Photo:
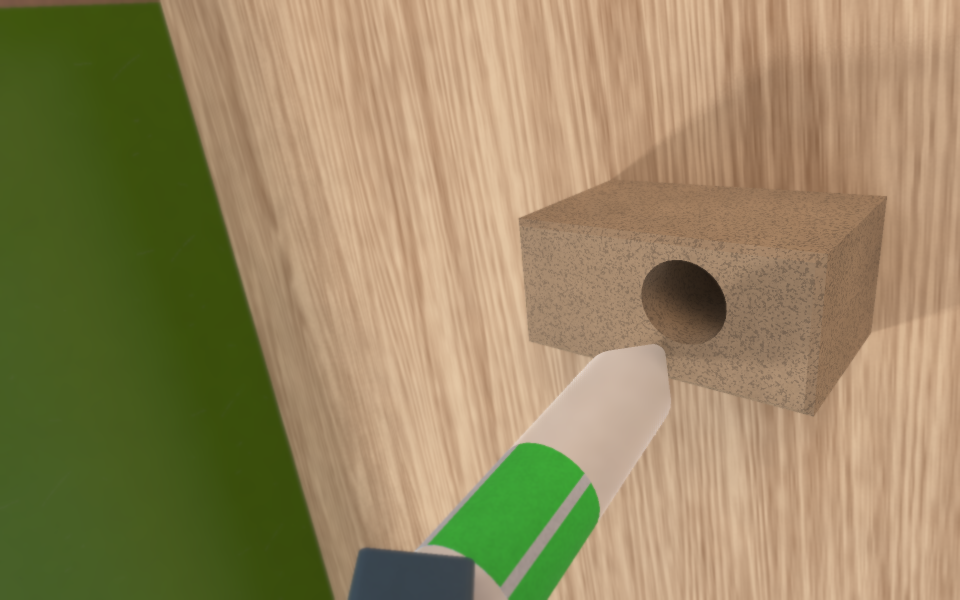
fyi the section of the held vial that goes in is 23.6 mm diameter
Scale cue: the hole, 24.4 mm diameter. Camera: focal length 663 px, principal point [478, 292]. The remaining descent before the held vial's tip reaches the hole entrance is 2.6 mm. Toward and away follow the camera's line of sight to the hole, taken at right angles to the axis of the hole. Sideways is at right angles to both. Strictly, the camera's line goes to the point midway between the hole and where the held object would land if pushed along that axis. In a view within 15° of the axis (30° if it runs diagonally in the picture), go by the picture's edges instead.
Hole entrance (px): [682, 302]
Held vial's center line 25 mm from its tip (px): [620, 398]
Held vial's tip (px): [655, 353]
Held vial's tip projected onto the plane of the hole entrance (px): [659, 349]
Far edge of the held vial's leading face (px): [648, 358]

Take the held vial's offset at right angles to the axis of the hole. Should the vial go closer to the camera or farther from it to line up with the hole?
Closer

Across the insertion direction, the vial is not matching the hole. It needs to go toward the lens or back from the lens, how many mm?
Toward the lens, 16 mm.

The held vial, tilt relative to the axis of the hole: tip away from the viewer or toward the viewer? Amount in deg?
3° away

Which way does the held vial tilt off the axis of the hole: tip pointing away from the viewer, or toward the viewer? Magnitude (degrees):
3° away

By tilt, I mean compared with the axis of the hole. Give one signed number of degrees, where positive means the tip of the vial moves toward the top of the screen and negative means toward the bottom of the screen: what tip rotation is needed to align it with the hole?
-7
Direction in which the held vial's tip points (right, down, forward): [0.55, -0.39, 0.74]
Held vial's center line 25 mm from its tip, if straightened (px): [608, 391]
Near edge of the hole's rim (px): [713, 277]
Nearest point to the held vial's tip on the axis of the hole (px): [677, 306]
